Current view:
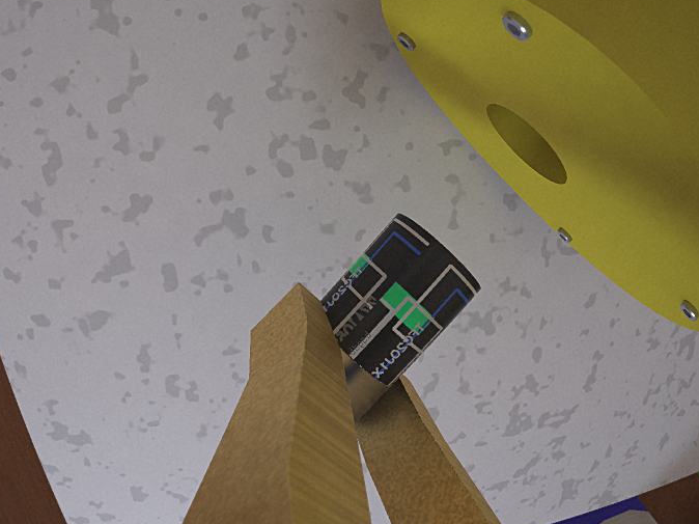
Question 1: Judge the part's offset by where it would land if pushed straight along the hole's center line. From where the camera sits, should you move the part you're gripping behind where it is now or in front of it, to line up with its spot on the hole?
Behind
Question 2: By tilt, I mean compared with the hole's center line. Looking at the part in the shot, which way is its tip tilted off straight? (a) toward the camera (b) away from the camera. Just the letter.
b
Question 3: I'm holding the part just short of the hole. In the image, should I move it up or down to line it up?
up
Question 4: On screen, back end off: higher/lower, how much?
Lower, 3.3°
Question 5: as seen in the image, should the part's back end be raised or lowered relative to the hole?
it should be raised.
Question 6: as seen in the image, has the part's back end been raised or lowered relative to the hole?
it's been lowered.
